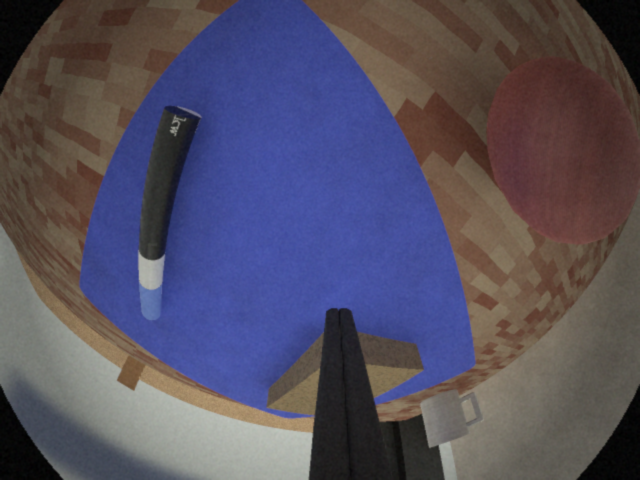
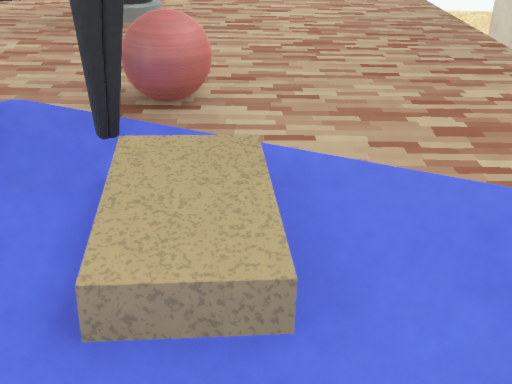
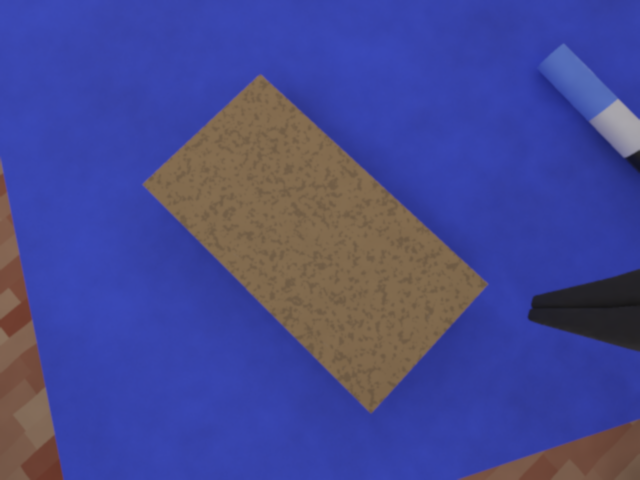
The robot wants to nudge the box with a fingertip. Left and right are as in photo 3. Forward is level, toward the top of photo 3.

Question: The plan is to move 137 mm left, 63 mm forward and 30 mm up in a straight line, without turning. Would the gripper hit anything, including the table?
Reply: Yes
